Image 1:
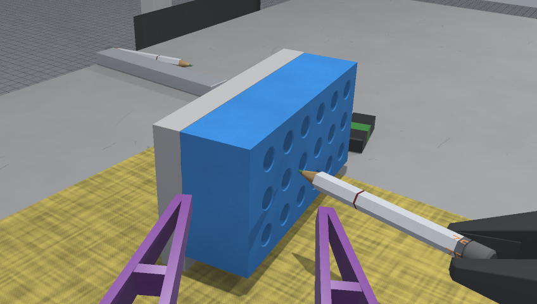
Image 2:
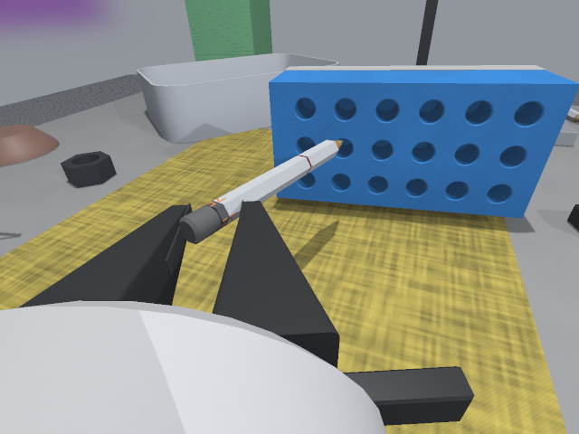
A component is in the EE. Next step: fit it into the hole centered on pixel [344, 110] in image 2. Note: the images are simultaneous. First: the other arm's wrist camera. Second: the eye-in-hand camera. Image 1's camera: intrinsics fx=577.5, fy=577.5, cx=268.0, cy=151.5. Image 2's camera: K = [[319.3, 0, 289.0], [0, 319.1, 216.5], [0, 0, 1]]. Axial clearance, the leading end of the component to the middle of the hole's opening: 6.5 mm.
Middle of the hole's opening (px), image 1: (288, 142)
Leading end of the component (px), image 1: (299, 170)
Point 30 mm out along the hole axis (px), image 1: (344, 155)
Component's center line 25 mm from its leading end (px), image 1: (334, 187)
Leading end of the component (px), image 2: (342, 141)
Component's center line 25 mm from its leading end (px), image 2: (319, 154)
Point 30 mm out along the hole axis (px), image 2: (339, 127)
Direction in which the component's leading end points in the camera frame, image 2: [0.57, -0.43, 0.70]
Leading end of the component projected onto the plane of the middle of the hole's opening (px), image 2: (343, 137)
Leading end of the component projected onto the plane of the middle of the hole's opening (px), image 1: (287, 167)
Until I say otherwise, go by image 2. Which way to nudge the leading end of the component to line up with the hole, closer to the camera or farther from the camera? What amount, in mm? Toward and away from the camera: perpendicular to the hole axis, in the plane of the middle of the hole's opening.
14.6 mm closer
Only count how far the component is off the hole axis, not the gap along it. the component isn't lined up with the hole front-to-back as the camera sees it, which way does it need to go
forward, toward the camera
